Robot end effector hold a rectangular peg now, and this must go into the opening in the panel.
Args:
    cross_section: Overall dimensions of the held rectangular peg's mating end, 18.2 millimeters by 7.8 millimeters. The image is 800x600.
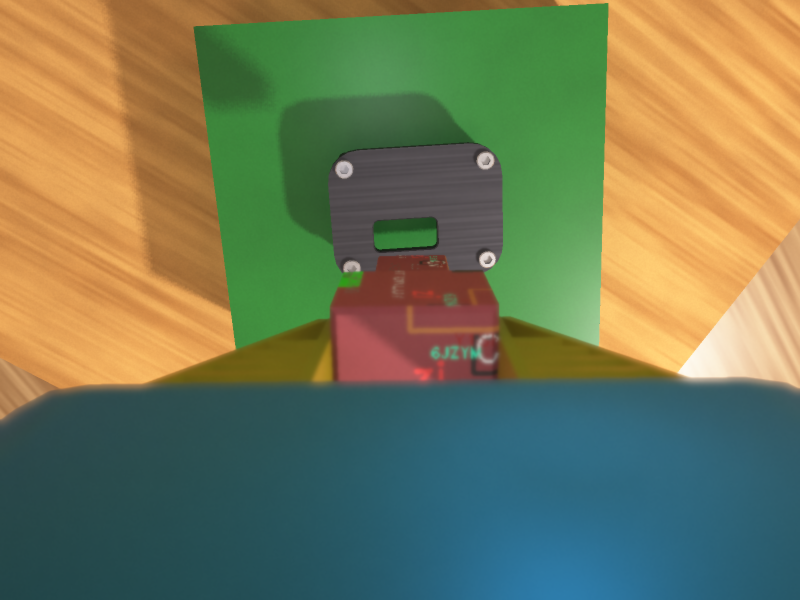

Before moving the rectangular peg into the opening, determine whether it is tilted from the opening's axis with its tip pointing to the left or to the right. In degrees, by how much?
4 deg right

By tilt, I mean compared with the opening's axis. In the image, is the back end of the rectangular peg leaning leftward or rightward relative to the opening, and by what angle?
Leftward, 4°

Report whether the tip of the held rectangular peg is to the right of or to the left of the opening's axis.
left

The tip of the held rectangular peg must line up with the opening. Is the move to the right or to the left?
right

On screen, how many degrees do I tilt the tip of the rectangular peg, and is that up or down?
4°, up

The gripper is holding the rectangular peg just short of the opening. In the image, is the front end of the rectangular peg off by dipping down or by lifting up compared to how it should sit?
down
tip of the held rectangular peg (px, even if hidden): x=412, y=269
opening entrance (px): x=405, y=234
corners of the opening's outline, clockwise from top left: x=372, y=221, x=436, y=217, x=438, y=248, x=375, y=252
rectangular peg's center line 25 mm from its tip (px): x=412, y=290
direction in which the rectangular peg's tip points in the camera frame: [0.01, -0.24, 0.97]
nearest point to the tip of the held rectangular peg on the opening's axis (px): x=415, y=270
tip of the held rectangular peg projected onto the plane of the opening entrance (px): x=403, y=233
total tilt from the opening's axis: 5 deg
